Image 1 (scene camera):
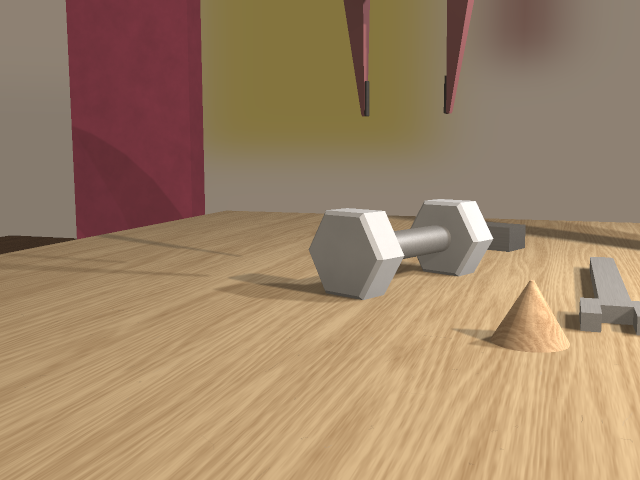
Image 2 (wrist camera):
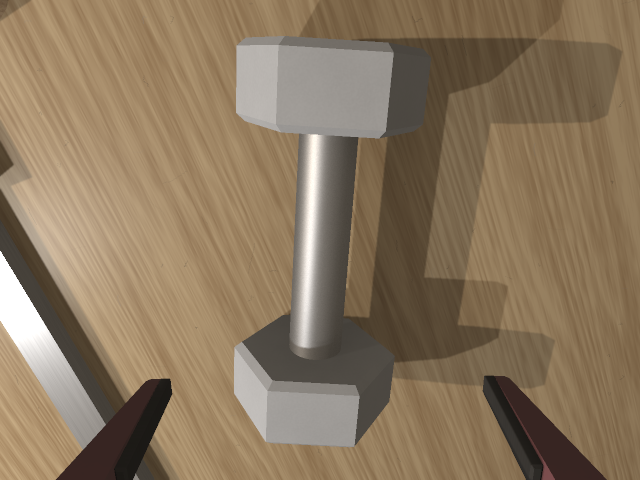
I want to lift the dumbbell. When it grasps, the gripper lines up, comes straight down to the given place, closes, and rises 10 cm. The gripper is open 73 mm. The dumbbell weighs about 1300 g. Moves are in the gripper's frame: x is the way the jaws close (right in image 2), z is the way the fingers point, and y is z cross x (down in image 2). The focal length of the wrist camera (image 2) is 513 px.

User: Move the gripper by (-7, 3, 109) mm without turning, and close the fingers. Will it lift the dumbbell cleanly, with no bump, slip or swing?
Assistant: Yes.
